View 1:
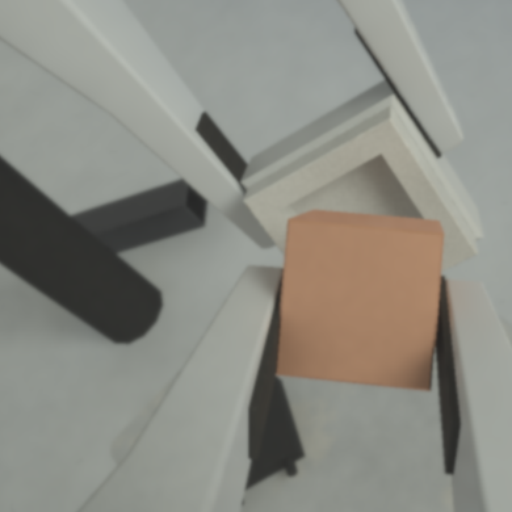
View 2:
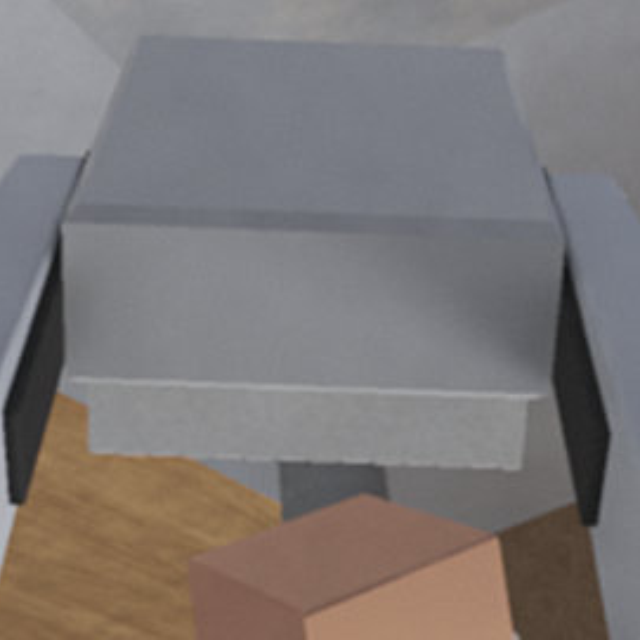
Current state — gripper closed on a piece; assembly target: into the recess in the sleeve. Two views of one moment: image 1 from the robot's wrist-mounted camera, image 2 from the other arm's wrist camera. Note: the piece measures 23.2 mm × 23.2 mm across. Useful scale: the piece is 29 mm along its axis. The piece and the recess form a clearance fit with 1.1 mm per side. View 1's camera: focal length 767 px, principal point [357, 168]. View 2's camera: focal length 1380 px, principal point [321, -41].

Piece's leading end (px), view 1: [371, 277]
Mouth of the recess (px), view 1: [361, 228]
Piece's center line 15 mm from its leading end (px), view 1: [365, 290]
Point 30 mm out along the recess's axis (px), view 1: [354, 308]
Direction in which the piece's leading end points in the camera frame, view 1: [0.08, 0.00, 1.00]
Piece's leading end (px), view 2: [337, 546]
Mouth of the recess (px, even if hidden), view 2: [309, 341]
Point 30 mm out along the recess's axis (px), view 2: [300, 591]
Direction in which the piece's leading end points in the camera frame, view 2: [-0.15, -0.99, 0.07]
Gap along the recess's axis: 23 mm
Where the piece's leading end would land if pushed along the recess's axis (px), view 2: [347, 346]
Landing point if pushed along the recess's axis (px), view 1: [374, 218]

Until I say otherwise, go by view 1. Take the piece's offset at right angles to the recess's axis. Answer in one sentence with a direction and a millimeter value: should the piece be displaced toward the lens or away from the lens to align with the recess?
It should be displaced 3 mm away from the lens.

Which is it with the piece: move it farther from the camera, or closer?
Move it farther from the camera, 3 mm.

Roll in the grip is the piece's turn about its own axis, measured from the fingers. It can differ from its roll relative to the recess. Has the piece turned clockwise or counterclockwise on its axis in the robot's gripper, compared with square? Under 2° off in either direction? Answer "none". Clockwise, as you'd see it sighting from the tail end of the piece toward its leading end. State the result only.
none

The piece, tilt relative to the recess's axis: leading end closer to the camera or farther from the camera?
Farther

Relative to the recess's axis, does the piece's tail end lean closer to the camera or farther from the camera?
Closer

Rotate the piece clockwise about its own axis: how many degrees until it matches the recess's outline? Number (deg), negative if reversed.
-35

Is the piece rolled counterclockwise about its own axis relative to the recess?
No

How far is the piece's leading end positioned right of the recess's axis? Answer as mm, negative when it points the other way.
3

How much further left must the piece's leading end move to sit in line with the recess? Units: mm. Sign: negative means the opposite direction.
3
